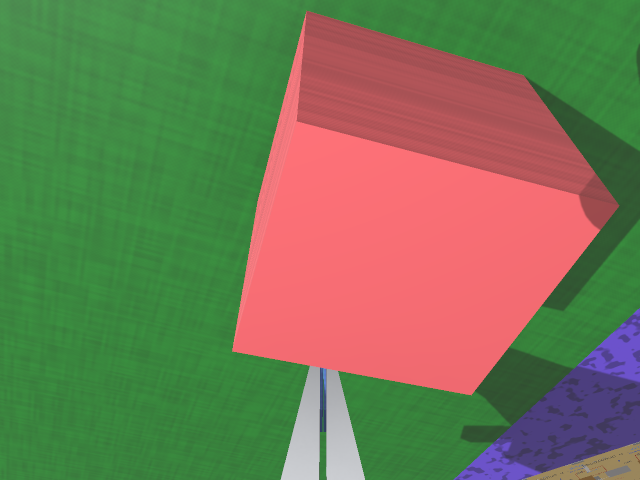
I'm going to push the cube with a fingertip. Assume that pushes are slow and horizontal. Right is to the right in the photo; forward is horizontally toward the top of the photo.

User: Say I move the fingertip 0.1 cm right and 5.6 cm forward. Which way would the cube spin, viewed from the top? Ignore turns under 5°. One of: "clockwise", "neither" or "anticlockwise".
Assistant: clockwise

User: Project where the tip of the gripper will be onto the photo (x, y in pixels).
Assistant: (327, 198)

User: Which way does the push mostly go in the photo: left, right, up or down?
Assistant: up

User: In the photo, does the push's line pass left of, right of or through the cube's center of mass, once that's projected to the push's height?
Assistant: Left of it
